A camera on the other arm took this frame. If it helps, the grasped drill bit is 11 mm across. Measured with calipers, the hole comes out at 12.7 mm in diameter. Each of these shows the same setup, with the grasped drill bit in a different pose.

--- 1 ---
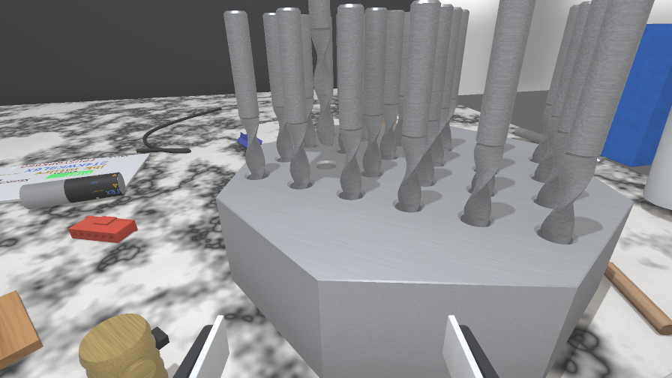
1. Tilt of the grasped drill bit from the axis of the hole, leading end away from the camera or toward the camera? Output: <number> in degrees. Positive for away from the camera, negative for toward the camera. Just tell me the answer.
0.8
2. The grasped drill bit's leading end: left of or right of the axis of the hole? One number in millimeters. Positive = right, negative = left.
0
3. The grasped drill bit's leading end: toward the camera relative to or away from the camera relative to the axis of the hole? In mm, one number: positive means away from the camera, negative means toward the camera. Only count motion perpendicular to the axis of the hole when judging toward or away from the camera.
0

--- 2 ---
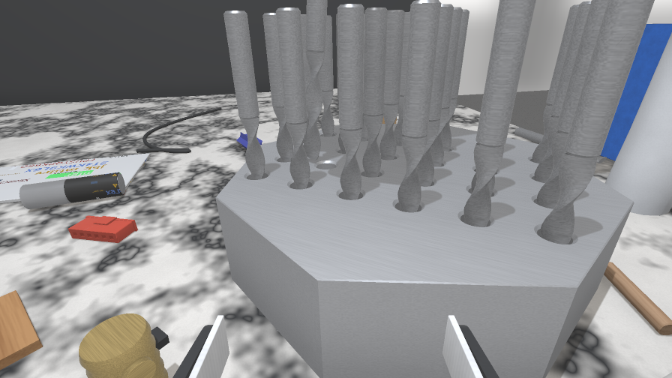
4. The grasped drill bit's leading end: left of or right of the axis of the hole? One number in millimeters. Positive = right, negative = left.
-9
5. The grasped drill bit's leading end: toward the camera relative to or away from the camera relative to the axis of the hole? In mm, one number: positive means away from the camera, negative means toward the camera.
7

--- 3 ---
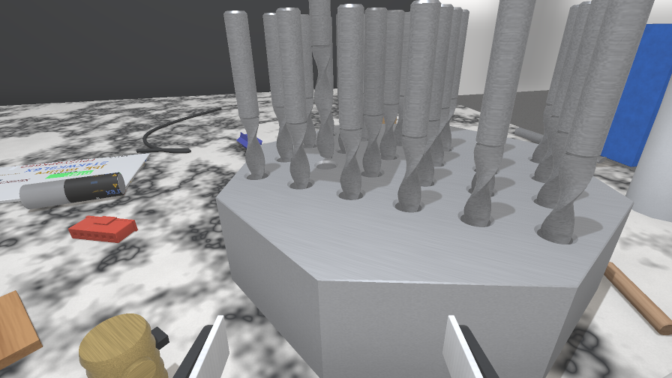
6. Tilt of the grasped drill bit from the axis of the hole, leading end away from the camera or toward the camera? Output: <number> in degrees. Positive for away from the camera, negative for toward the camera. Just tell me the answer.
0.0
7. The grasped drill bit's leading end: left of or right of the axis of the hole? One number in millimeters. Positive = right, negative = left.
0
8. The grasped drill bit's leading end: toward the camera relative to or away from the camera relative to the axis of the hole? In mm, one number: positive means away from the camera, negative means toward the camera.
0

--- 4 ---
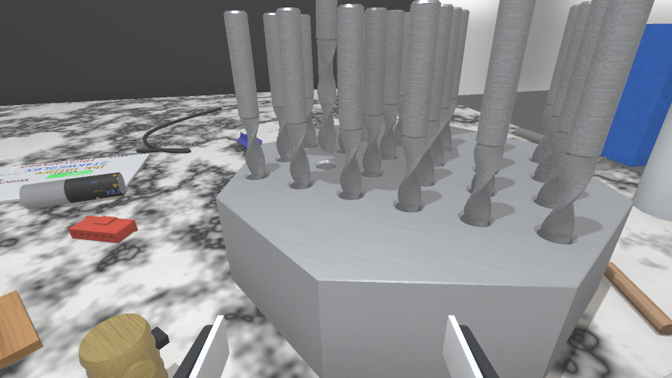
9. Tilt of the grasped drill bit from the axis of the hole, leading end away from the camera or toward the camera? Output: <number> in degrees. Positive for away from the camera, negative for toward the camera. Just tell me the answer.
2.6
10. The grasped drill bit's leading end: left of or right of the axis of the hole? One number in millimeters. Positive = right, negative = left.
1
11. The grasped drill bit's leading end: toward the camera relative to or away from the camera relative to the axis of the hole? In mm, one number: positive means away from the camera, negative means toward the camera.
1

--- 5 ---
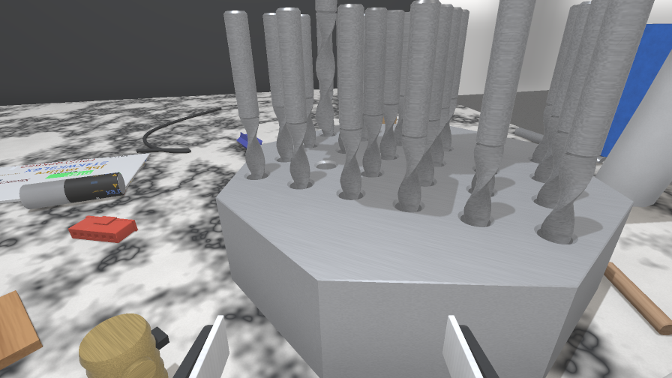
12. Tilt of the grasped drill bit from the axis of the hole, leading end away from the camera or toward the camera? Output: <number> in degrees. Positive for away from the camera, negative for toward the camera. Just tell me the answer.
4.0
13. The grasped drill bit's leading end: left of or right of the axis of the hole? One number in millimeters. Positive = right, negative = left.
0
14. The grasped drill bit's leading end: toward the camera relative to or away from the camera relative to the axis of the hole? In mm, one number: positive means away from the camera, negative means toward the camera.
5

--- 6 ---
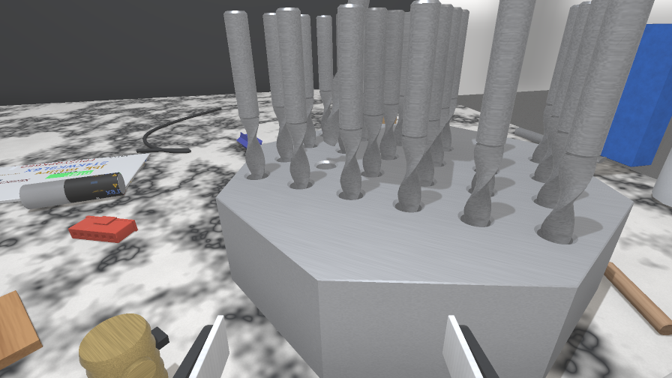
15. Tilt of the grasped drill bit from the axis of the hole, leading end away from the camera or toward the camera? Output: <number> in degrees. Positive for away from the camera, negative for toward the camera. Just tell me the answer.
2.9
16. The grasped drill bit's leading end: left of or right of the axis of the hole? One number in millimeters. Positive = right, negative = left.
2
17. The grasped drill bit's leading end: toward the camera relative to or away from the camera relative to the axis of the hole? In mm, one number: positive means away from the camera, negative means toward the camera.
6

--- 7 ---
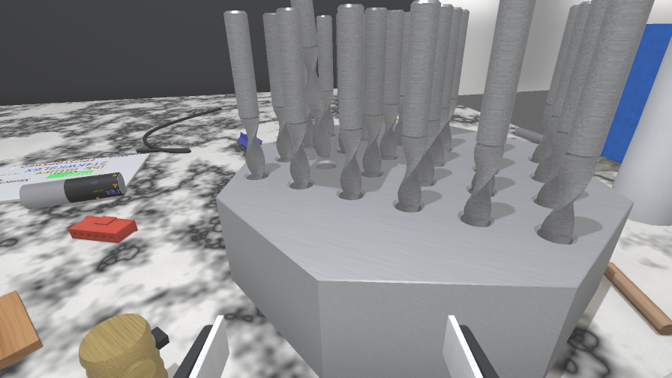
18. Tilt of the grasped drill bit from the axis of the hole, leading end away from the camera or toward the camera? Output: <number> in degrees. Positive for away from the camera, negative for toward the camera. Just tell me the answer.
2.8
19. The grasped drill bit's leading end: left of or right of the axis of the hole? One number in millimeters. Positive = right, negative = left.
-2
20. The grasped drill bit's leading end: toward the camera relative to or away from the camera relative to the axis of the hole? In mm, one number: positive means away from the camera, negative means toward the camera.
1

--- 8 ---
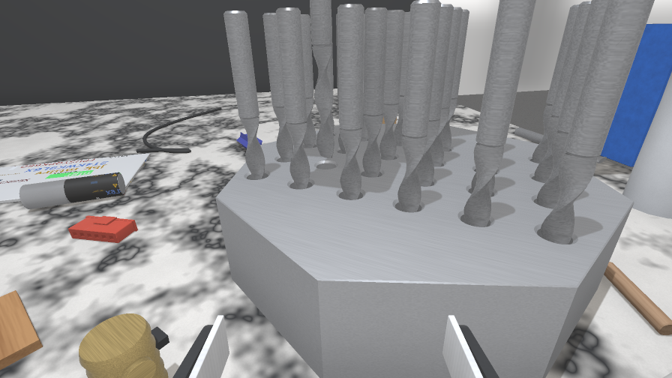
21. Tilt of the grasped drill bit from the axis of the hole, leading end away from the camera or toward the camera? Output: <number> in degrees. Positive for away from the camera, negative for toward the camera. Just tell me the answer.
0.0
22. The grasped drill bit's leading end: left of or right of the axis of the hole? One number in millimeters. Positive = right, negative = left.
0
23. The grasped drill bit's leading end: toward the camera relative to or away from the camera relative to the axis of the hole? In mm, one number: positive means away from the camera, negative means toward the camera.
0
